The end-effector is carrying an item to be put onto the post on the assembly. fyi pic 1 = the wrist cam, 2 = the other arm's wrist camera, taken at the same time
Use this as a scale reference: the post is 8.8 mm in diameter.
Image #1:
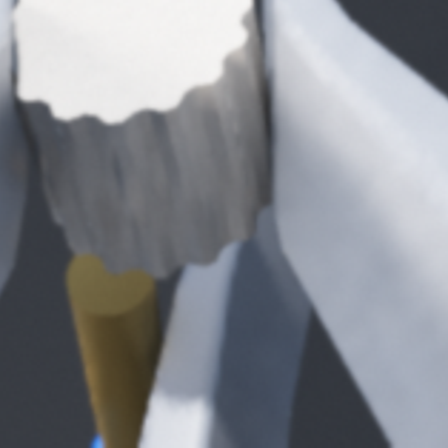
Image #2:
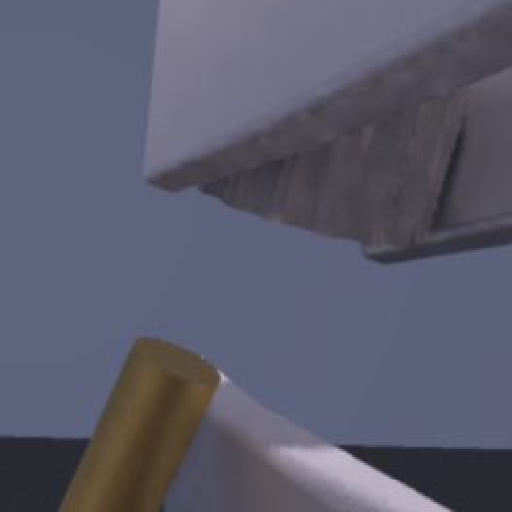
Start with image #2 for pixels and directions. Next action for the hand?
Tilt the item's back end 9° right, pivoting on its leading end. Shift the item 0.50 cm left and 0.46 cm towards the camera. Then guide it straight on.
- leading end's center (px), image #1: [167, 177]
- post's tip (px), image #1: [110, 275]
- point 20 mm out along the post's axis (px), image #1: [92, 170]
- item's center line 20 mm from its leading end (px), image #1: [128, 34]
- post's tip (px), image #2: [177, 360]
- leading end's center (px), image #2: [306, 210]
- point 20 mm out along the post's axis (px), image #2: [264, 168]
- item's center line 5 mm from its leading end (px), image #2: [320, 158]
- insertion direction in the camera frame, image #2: [-0.37, 0.89, 0.25]
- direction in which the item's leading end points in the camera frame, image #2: [-0.23, 0.95, 0.20]
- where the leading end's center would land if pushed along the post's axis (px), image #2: [231, 369]
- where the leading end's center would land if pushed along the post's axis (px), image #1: [177, 266]
